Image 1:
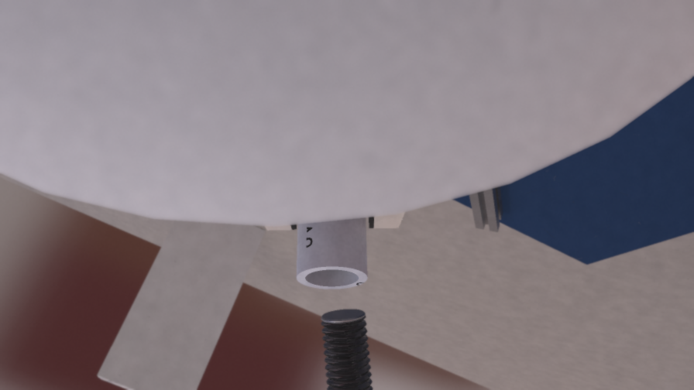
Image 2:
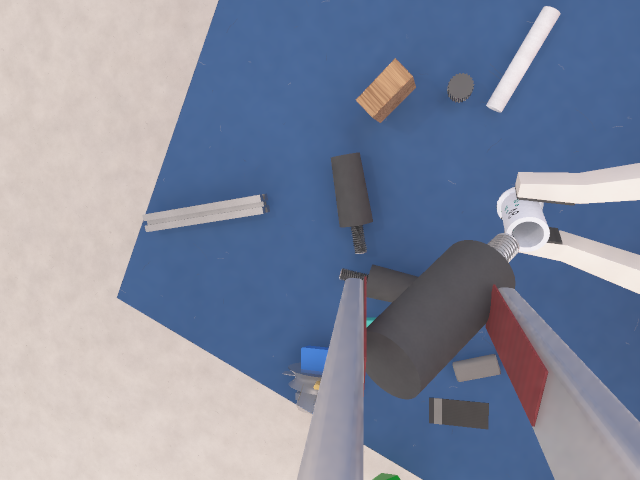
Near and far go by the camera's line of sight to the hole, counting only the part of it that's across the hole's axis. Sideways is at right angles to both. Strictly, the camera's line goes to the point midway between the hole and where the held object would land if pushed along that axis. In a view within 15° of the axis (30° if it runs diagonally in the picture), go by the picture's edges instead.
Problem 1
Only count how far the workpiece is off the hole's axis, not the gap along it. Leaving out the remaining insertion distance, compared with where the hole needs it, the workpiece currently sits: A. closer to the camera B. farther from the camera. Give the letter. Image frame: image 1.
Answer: B
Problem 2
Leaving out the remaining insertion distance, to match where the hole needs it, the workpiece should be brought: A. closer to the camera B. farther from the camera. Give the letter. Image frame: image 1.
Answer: A
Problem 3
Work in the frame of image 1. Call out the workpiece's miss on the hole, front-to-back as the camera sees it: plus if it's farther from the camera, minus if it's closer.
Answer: +7.4 mm
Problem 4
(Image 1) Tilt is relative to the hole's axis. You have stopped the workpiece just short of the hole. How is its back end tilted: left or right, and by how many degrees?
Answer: Right, 5.1°
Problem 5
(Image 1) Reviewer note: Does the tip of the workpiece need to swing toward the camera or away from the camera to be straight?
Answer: The tip needs to swing 28.6° away from the camera.
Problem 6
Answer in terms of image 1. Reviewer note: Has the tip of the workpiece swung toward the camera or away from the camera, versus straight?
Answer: The tip has swung 28.6° toward the camera.
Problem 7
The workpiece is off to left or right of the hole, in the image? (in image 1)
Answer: Right
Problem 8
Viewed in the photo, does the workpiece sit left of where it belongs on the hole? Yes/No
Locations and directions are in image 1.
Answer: No
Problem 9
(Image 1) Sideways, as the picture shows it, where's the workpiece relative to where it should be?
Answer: Too far right
